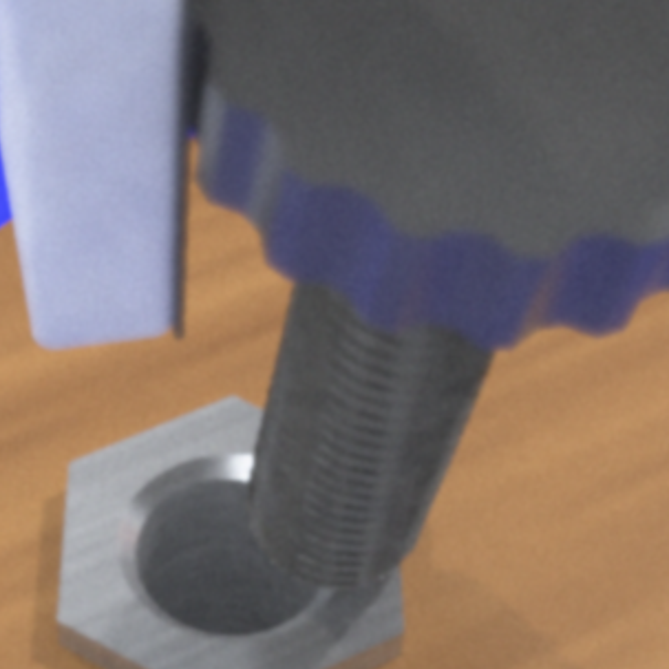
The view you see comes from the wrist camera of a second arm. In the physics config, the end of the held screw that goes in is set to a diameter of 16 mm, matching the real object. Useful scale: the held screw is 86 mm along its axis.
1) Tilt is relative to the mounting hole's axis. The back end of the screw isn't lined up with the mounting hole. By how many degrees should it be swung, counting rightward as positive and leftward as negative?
-4.0°
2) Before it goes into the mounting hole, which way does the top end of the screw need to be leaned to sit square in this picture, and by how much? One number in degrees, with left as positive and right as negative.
4.0°
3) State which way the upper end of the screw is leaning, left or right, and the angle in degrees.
Right, 4.0 degrees
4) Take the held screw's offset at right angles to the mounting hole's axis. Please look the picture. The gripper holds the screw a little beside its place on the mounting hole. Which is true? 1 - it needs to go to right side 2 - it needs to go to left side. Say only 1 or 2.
2
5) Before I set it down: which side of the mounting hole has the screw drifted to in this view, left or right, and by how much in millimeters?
Right, 8.7 millimeters
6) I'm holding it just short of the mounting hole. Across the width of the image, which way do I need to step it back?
To the left.
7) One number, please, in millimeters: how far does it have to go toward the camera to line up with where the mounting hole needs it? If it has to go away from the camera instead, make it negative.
+2.3 mm
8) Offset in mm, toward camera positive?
-2.3 mm
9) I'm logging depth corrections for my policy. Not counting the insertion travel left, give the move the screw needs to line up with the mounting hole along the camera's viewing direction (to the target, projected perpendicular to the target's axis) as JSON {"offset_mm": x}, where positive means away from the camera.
{"offset_mm": -2.3}
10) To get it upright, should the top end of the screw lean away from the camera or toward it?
away
